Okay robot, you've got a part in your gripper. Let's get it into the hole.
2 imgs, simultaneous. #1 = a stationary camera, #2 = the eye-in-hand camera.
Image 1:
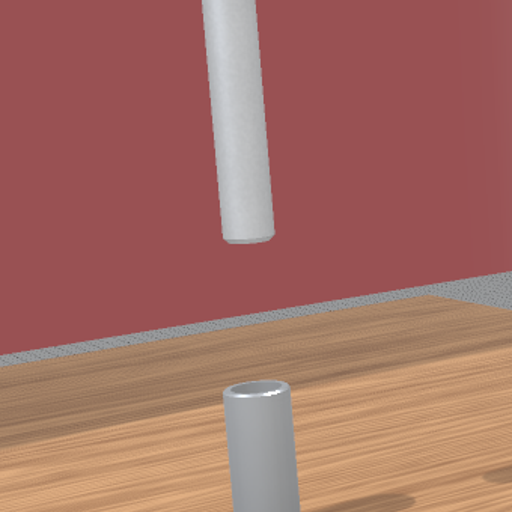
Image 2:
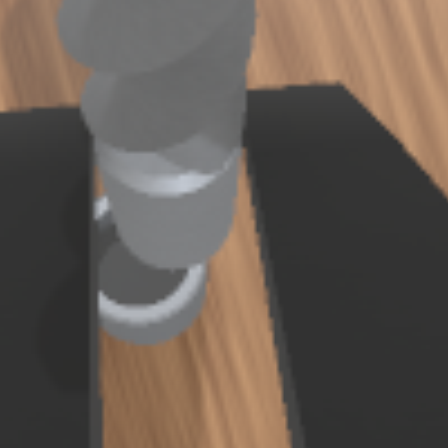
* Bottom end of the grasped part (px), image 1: (249, 241)
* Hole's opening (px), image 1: (256, 387)
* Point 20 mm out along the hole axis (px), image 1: (247, 282)
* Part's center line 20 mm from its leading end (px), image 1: (239, 132)
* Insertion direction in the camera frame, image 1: [0.06, 0.99, 0.15]
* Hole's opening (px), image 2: (137, 254)
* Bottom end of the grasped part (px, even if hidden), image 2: (174, 211)
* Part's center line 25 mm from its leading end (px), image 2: (170, 167)
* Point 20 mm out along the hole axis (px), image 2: (131, 229)
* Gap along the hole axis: 28 mm
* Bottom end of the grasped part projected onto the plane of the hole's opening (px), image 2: (177, 248)
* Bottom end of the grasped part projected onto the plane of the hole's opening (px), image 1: (262, 390)
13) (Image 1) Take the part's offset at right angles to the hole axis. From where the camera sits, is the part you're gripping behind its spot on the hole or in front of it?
In front
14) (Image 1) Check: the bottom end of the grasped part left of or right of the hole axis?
Right
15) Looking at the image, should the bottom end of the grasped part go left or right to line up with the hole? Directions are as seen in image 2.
Left
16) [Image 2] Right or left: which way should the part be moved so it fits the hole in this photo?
left
